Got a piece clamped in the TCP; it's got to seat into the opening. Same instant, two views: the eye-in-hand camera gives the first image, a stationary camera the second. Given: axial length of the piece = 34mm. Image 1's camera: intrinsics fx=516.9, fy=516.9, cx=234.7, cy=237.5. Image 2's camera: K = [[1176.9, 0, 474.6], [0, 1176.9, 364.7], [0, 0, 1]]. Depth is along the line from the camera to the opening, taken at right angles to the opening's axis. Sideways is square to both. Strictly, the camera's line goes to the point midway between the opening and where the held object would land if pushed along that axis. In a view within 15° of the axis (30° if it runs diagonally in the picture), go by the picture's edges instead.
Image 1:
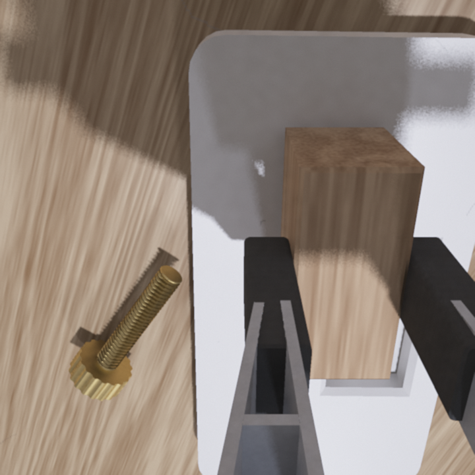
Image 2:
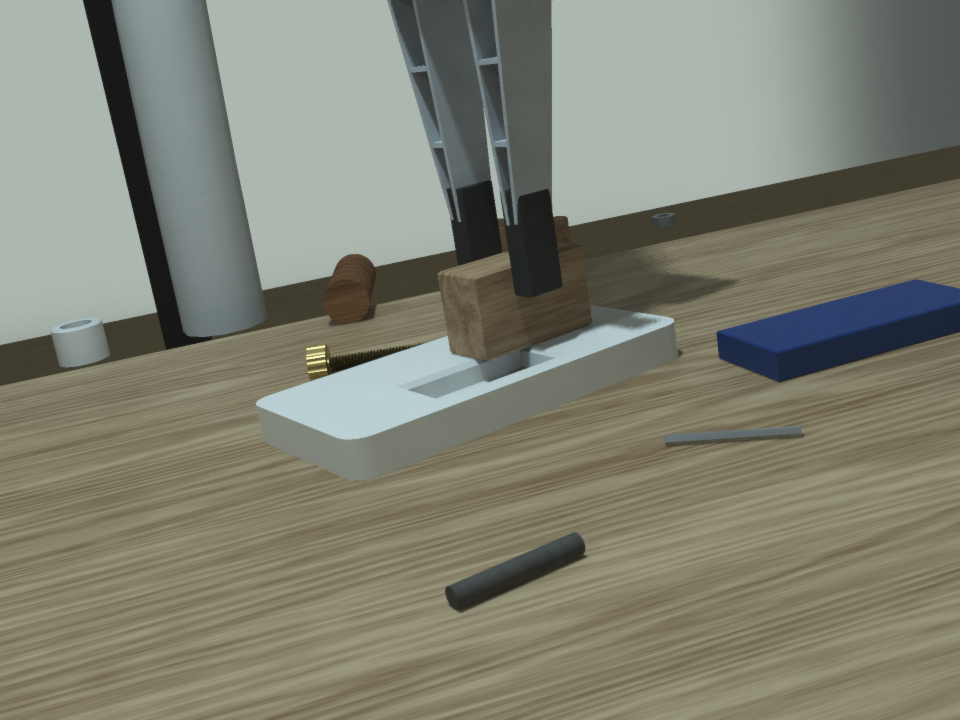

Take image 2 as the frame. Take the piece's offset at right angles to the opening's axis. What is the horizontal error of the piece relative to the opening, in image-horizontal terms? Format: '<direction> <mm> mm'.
right 17.0 mm

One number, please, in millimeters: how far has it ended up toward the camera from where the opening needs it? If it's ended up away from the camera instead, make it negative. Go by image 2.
-34.2 mm

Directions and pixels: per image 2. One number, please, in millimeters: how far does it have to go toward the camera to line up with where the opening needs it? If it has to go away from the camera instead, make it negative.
+34.2 mm

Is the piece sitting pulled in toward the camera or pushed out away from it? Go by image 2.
Pushed out away from the camera, 34.2 mm.
